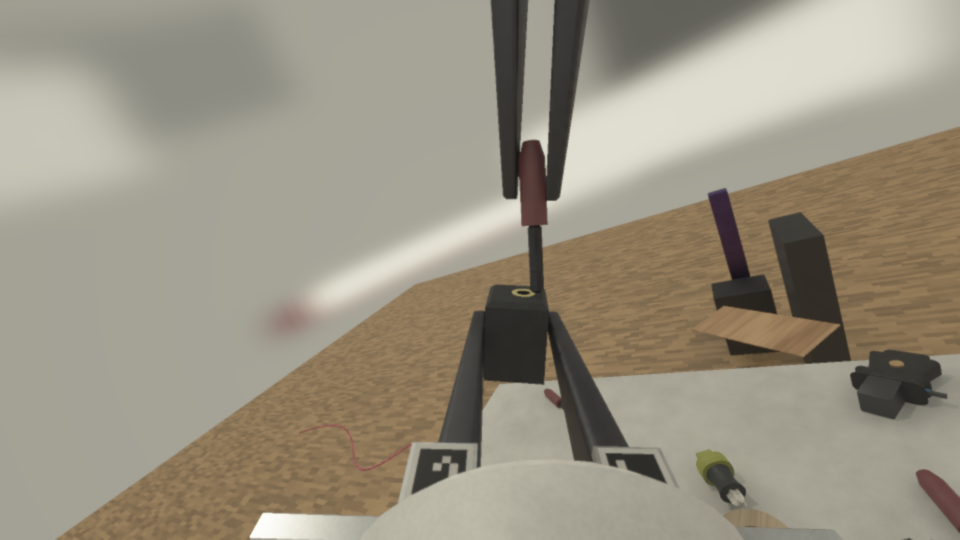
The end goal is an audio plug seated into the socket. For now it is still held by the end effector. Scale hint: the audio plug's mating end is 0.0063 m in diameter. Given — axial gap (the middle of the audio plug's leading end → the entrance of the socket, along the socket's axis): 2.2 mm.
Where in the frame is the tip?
(537, 292)
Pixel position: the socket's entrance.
(523, 292)
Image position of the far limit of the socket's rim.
(523, 290)
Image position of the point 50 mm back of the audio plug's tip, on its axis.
(532, 179)
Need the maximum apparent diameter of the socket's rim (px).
14 px
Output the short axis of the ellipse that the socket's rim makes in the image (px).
5 px
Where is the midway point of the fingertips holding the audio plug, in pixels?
(530, 199)
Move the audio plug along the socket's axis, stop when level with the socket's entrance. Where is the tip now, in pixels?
(537, 296)
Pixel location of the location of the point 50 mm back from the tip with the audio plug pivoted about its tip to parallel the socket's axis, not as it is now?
(543, 178)
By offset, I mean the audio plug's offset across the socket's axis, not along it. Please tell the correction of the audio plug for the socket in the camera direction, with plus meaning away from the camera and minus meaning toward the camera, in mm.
+4.6 mm
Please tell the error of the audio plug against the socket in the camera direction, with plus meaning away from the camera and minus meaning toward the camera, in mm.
-4.6 mm
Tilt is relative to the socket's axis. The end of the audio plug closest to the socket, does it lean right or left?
It leans right.
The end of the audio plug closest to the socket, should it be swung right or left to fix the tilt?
It should be swung left.
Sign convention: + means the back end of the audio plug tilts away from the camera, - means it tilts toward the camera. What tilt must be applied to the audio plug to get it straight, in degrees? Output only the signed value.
-10
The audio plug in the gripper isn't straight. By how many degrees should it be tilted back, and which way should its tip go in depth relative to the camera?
10°, tip away from the camera
